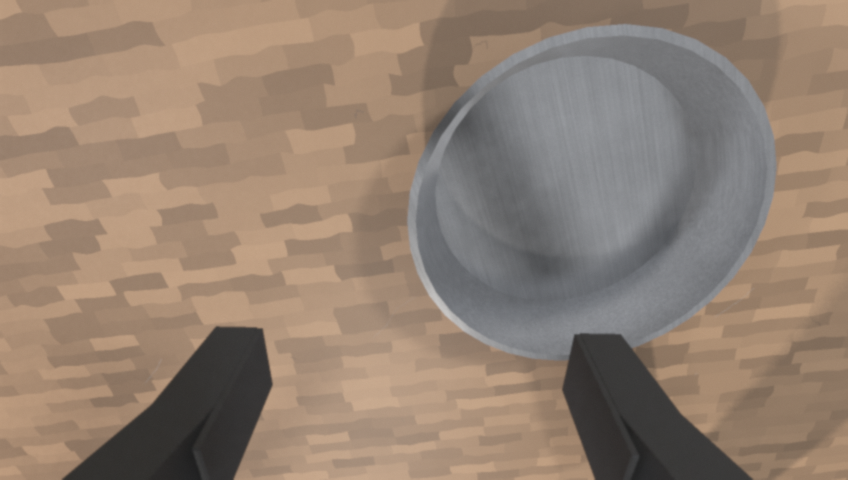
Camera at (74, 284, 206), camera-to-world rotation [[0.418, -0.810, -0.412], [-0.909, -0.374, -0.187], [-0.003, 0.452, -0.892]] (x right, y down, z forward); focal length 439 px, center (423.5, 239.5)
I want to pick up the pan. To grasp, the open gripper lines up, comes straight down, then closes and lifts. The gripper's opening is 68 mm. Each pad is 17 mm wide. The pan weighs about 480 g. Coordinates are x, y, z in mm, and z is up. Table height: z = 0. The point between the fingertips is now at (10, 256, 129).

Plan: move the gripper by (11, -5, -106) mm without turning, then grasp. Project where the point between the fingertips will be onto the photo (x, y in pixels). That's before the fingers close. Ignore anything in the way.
(442, 175)

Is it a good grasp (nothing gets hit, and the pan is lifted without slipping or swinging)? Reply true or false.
false
